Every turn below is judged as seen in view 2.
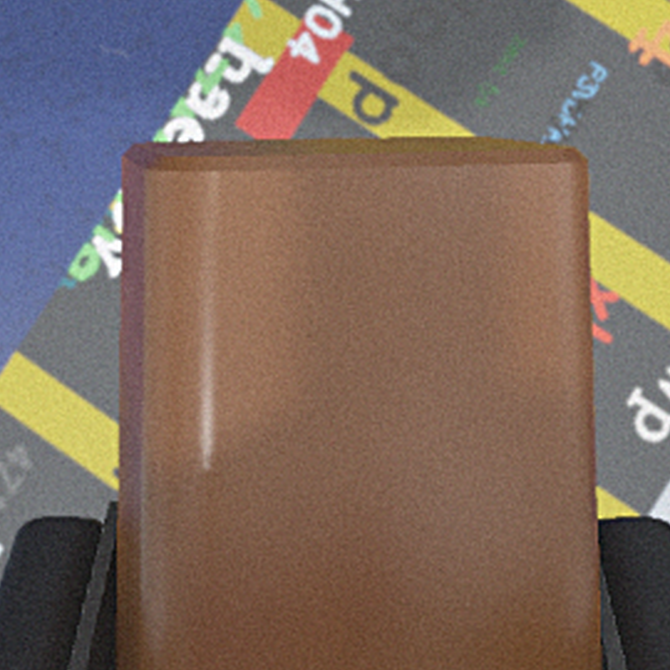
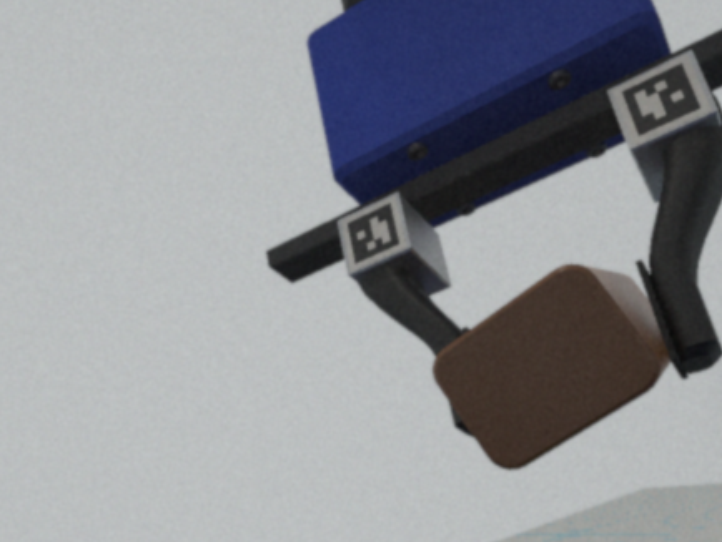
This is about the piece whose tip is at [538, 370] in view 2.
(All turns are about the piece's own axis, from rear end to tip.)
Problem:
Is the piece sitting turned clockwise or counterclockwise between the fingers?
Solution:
counterclockwise
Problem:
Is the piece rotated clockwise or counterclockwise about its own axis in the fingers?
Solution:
counterclockwise
